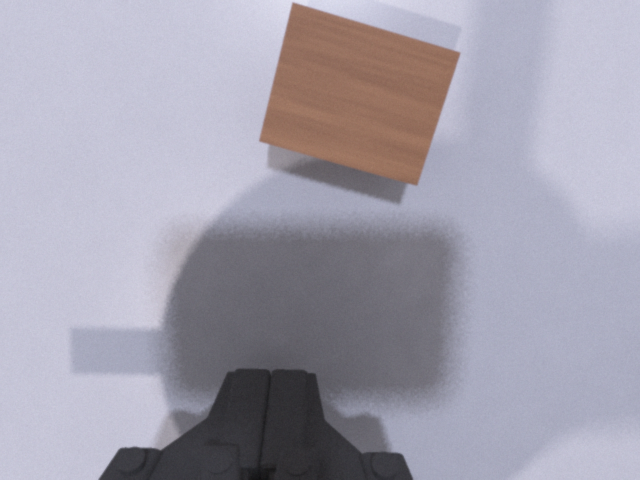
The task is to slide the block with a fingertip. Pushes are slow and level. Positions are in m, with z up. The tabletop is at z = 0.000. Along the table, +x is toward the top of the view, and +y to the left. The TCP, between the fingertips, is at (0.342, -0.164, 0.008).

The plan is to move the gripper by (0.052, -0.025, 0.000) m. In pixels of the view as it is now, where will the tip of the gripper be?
(395, 150)

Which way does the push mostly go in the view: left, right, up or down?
up

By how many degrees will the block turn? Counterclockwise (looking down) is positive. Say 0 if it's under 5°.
26

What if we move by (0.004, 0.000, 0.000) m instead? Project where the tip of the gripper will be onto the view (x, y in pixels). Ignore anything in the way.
(272, 371)
